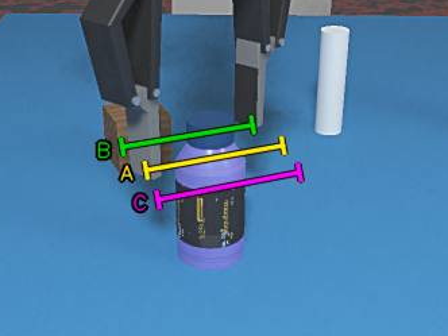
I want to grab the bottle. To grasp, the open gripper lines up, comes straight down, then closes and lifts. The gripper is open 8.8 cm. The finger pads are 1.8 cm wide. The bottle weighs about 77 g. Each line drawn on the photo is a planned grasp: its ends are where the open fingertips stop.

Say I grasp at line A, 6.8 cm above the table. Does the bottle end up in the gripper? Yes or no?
Yes
